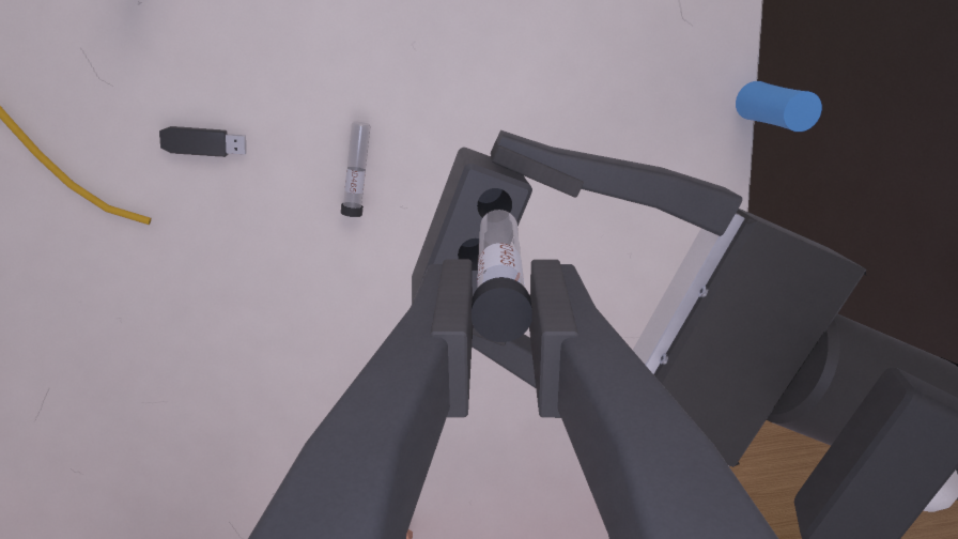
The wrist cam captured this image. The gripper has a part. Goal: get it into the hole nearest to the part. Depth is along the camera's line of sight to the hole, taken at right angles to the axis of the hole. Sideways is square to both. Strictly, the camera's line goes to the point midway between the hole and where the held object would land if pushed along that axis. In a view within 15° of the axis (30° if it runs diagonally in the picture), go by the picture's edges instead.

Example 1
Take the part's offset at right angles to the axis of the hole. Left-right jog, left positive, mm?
-1.7 mm
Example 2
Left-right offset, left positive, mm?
1.7 mm
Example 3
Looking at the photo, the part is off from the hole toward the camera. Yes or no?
Yes
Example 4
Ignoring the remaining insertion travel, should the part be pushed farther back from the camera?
Yes.
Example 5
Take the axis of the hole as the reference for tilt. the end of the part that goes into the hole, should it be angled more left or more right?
left
